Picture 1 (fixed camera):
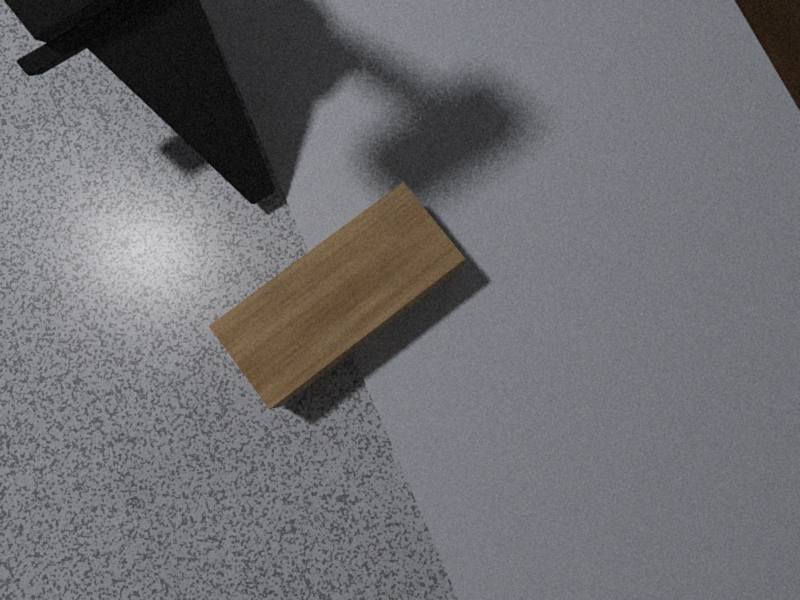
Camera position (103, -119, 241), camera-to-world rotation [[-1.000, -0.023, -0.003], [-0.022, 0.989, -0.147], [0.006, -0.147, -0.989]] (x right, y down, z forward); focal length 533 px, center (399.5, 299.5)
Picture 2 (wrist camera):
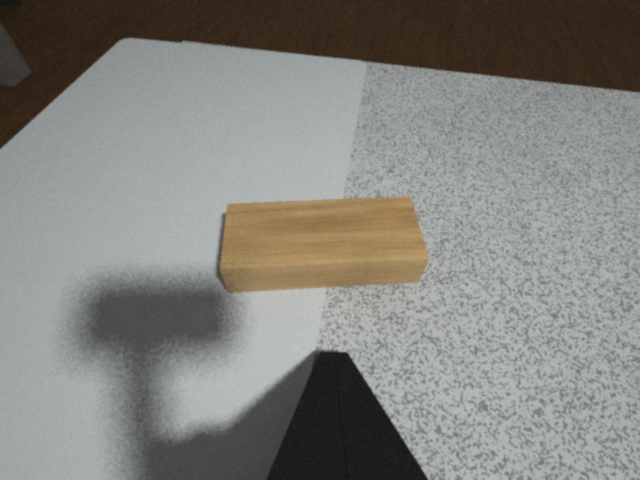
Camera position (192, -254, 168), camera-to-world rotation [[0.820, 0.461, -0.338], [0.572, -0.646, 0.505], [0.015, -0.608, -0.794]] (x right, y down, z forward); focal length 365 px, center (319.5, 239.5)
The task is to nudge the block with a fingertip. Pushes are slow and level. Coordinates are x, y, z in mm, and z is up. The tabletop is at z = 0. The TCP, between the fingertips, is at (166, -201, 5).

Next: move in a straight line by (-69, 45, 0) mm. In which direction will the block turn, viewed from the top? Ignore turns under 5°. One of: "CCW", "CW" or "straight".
CW

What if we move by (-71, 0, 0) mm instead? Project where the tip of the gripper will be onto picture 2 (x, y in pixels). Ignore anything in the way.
(219, 278)
